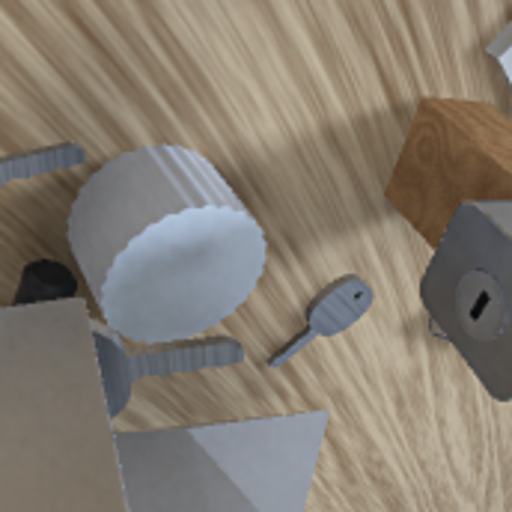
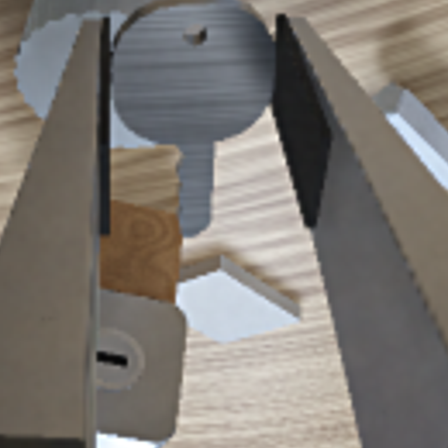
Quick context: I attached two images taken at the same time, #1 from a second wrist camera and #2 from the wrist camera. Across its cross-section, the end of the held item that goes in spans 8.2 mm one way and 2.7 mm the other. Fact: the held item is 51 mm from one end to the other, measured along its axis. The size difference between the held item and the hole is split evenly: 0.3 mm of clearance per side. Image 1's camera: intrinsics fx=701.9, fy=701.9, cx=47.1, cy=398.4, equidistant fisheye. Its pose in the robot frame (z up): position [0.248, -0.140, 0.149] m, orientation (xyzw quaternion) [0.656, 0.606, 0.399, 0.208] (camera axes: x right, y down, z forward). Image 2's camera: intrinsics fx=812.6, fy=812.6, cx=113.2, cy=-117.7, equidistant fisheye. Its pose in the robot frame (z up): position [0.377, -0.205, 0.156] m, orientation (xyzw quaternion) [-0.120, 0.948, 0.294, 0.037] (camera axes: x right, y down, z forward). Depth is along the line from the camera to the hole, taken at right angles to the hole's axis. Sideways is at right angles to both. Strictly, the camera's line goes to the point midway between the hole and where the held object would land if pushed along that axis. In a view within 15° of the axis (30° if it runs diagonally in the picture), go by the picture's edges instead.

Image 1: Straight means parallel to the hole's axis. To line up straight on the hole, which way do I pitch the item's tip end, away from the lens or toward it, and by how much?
Away from the lens, 21°
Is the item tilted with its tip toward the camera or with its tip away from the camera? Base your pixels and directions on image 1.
It's tilted 21° with its tip toward the camera.
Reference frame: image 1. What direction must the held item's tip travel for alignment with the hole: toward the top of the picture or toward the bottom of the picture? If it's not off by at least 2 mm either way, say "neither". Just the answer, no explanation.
neither
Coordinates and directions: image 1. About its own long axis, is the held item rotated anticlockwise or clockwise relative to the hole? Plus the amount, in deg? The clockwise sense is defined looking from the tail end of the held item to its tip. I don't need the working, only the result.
9 degrees anticlockwise
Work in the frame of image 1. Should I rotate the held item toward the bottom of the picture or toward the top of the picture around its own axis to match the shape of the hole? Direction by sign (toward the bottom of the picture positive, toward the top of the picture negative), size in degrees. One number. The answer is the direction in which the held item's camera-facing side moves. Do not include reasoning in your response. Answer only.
9
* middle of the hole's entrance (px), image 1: [479, 305]
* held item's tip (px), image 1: [242, 352]
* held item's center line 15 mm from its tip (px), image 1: [169, 362]
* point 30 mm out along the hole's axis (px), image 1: [397, 320]
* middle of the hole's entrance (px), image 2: [111, 359]
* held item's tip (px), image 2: [188, 232]
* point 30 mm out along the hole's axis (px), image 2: [137, 315]
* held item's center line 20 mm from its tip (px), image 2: [190, 152]
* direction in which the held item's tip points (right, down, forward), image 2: [0.02, 0.95, 0.31]
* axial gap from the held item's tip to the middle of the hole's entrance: 73 mm
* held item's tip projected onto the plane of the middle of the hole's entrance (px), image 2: [111, 363]
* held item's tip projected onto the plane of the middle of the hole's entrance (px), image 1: [482, 309]
